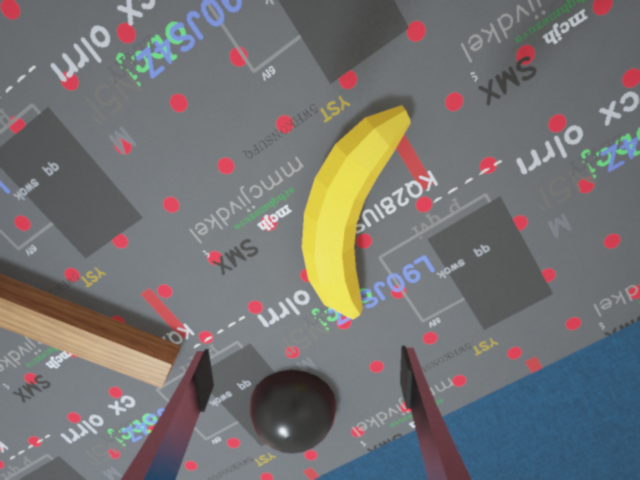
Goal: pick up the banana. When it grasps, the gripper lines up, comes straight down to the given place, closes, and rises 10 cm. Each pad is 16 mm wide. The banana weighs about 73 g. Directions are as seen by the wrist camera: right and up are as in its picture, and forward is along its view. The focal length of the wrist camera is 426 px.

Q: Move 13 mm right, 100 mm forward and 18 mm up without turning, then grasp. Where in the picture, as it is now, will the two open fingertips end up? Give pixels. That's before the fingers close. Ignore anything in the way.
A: (276, 287) and (391, 284)

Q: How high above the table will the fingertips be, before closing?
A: 34 mm

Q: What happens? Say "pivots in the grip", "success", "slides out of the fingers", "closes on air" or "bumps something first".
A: closes on air

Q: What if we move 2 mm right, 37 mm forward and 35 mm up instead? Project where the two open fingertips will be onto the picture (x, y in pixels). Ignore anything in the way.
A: (236, 266) and (388, 263)

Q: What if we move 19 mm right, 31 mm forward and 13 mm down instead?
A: (273, 375) and (430, 373)

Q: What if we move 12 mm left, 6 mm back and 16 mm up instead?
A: (173, 328) and (369, 324)

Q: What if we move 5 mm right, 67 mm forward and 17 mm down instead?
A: (254, 361) and (386, 359)

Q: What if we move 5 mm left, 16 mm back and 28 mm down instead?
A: (184, 465) and (394, 463)

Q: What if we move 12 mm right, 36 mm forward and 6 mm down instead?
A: (258, 356) and (412, 354)

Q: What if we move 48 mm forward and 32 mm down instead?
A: (237, 403) and (381, 401)

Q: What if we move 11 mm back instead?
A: (203, 377) and (406, 373)
